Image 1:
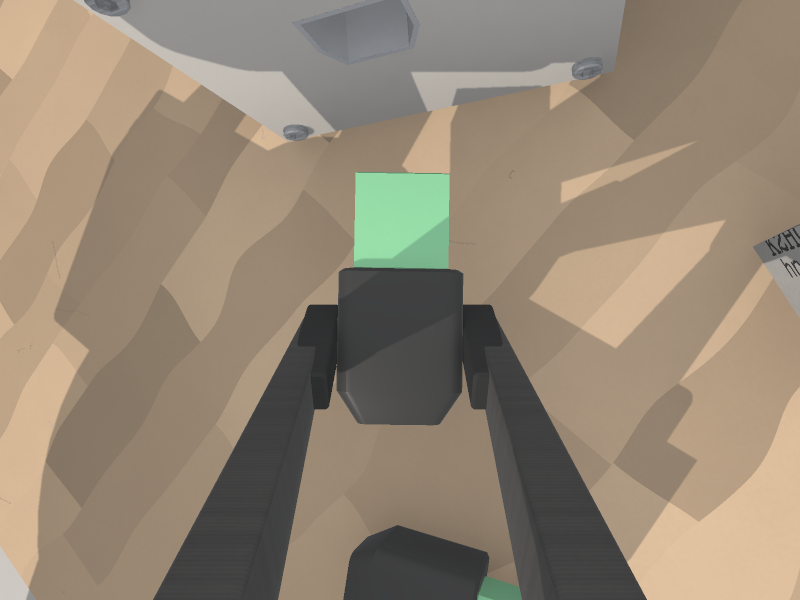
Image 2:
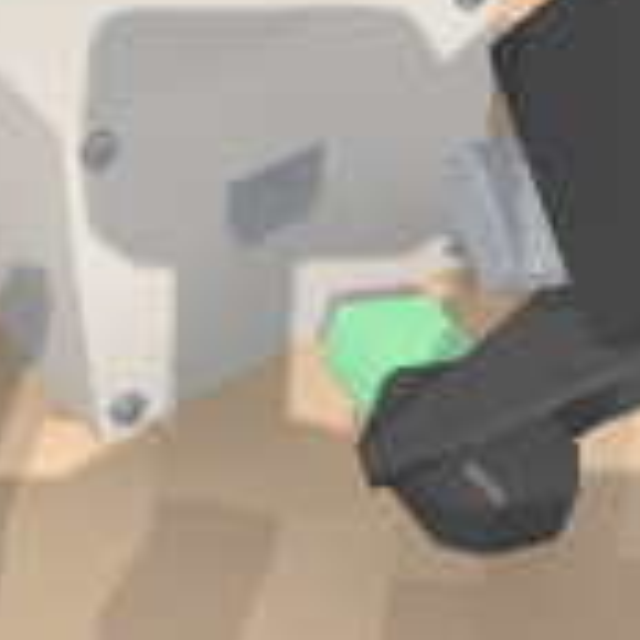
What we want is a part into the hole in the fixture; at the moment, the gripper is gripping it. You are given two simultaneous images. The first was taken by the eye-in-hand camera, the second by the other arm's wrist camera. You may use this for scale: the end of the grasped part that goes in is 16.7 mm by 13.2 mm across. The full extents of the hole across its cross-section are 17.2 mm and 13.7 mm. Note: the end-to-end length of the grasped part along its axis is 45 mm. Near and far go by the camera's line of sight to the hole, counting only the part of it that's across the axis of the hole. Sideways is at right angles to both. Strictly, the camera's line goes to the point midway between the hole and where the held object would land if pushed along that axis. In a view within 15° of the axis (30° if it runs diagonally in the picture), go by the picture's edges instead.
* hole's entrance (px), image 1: (364, 33)
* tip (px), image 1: (402, 182)
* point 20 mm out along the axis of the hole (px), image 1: (371, 145)
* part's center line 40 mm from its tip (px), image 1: (398, 392)
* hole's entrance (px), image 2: (275, 198)
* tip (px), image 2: (369, 332)
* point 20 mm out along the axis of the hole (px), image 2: (350, 267)
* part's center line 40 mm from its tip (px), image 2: (511, 499)
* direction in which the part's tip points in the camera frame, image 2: [-0.57, -0.63, 0.53]
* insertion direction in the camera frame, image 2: [-0.64, -0.59, 0.49]
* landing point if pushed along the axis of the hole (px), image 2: (284, 251)
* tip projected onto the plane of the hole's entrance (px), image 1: (393, 66)
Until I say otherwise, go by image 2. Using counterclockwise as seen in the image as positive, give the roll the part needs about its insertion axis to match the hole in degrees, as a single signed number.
19
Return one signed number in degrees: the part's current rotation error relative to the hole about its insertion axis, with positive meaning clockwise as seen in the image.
19
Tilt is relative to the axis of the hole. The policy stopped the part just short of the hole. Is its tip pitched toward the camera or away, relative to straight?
Its tip is pitched away from the camera.
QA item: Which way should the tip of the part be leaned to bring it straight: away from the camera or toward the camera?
The tip should be leaned 2° toward the camera.
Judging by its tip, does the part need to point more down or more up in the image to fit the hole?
down
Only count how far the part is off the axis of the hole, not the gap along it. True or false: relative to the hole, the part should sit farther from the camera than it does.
False
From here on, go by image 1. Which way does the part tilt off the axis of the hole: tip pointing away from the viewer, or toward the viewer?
toward
